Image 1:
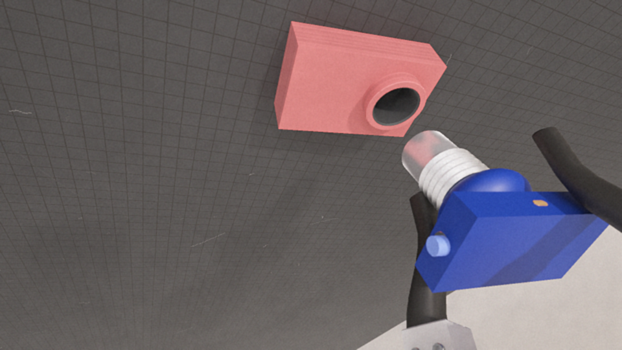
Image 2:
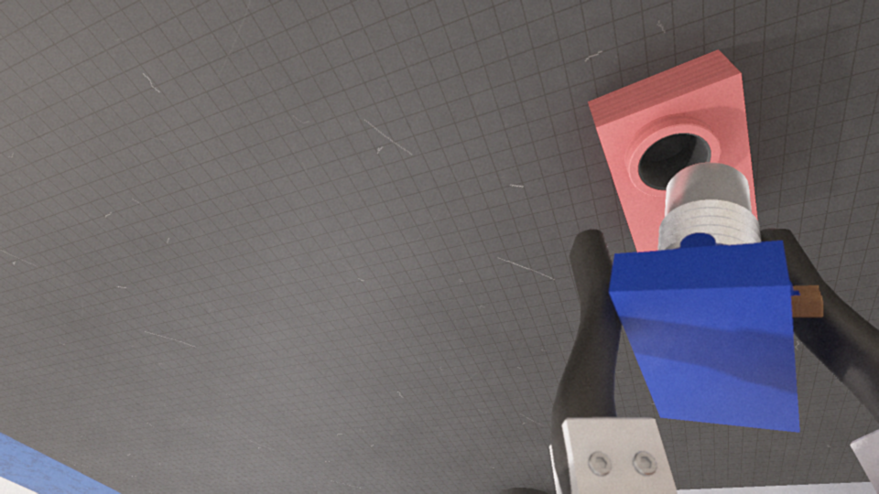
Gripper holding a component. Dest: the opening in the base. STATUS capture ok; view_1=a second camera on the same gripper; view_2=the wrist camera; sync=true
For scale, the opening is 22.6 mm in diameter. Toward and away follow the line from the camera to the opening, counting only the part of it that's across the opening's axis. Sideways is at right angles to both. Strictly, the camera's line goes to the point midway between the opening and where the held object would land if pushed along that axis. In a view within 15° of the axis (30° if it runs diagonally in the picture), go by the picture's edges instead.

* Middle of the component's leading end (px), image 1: [422, 150]
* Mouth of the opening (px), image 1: [396, 107]
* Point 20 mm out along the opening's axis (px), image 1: [411, 135]
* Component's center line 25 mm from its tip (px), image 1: [455, 182]
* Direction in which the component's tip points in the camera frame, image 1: [-0.24, -0.56, 0.79]
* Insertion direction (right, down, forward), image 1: [-0.18, -0.76, 0.62]
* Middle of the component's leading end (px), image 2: [705, 189]
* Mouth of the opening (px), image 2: [673, 163]
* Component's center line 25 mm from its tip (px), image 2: [707, 248]
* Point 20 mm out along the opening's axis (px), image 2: [690, 196]
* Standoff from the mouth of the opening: 0.0256 m
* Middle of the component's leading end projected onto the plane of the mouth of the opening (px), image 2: [681, 146]
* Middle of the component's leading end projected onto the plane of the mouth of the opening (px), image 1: [403, 114]

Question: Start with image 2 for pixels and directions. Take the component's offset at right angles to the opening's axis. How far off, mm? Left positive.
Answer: -4.6 mm

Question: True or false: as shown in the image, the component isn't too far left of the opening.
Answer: True

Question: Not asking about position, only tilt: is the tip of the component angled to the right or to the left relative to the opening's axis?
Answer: Right

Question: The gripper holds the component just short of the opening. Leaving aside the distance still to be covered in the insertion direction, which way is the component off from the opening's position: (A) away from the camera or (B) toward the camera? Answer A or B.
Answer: B

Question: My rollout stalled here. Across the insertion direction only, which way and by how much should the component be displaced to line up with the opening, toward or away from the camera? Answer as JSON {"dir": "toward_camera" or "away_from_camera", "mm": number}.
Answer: {"dir": "away_from_camera", "mm": 5.0}
